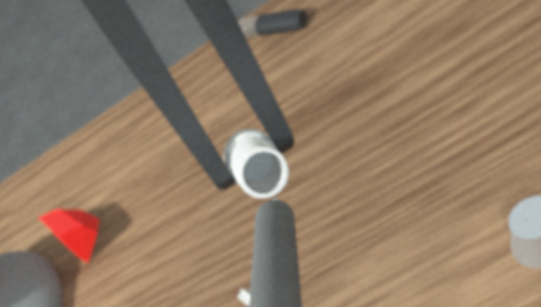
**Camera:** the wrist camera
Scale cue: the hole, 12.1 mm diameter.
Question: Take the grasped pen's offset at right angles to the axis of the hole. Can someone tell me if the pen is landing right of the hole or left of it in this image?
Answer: It's landing right of it.

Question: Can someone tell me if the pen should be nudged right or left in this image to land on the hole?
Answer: It should be nudged left.

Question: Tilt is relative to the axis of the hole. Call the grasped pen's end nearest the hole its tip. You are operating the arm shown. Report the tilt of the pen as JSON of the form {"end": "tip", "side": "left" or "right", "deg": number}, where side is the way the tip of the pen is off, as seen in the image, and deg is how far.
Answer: {"end": "tip", "side": "right", "deg": 8}

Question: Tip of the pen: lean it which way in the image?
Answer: Left

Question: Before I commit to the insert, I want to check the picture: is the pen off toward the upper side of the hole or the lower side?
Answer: It's off toward the lower side in the picture.

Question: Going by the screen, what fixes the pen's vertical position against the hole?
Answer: Bring it higher

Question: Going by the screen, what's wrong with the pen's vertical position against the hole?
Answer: It's low

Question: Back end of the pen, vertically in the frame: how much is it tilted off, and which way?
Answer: 4°, down
